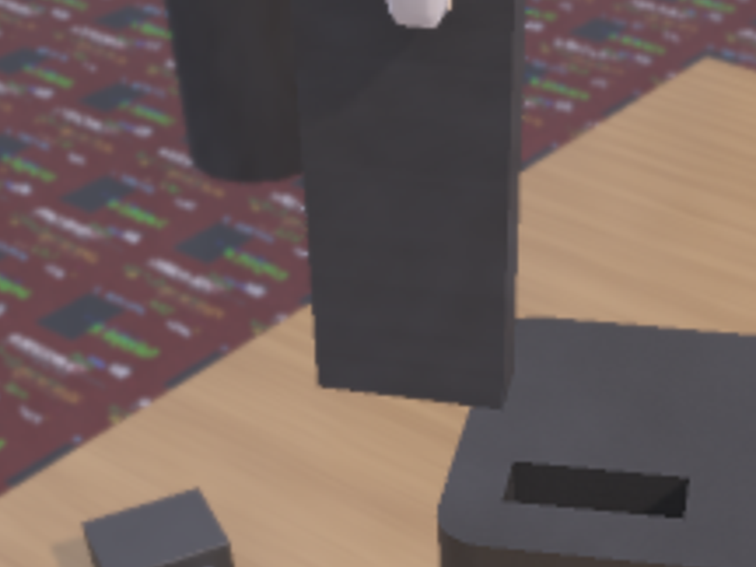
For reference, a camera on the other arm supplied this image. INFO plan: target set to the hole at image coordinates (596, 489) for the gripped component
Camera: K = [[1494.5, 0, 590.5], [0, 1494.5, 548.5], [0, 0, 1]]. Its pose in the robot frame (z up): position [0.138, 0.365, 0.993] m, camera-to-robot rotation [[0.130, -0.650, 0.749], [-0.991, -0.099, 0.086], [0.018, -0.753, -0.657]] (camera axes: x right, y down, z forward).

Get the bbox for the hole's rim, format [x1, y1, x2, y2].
[501, 461, 689, 519]

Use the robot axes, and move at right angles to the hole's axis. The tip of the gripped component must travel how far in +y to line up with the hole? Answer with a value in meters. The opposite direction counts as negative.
-0.0196

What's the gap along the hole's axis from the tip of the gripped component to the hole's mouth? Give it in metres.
0.0129 m

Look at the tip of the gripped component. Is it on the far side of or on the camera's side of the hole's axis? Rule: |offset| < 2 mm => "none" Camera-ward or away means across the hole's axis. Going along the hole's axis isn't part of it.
far side

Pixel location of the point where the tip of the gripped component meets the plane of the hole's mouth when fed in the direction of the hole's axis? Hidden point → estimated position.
(423, 476)

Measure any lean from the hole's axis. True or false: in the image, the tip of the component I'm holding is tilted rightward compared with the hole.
False

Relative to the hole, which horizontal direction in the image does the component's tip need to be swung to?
Right

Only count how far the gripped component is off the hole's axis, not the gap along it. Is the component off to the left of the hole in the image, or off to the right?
It's off to the left.

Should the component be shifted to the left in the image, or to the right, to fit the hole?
It should be shifted to the right.

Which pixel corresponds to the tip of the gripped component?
(416, 381)

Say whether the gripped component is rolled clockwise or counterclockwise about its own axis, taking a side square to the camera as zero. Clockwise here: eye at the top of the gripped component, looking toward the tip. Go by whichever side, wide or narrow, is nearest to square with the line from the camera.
clockwise

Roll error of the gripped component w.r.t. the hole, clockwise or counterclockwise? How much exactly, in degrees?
0°

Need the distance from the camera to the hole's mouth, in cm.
16.7 cm

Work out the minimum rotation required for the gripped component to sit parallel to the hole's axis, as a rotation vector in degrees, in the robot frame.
[-2, -1, 0]

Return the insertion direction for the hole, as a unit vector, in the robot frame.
[0.00, 0.00, -1.00]

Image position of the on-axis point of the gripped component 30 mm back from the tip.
(412, 116)

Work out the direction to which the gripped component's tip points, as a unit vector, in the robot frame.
[-0.01, 0.04, -1.00]
